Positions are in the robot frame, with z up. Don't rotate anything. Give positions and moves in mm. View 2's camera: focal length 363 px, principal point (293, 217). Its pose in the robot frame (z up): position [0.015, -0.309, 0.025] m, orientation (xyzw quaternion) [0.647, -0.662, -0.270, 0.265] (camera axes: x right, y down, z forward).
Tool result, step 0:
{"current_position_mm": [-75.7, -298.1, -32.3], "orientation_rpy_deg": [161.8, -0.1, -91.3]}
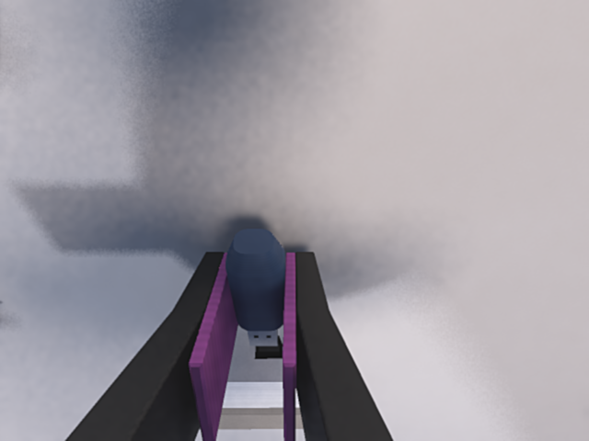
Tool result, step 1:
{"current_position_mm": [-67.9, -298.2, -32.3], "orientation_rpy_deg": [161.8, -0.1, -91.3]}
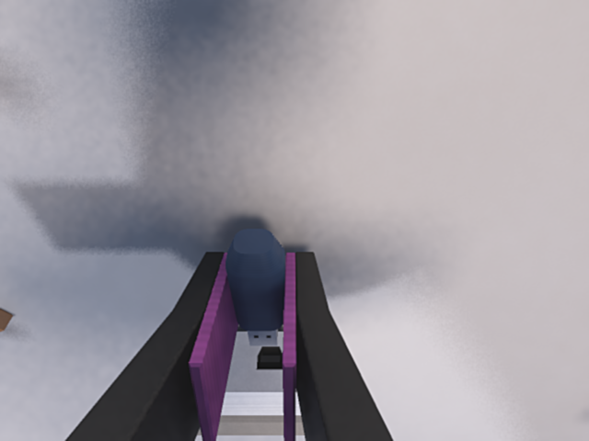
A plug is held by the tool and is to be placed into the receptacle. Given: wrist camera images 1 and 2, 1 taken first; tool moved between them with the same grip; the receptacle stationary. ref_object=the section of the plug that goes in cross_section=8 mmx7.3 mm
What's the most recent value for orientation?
[161.8, -0.1, -91.3]
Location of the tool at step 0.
[-75.7, -298.1, -32.3]
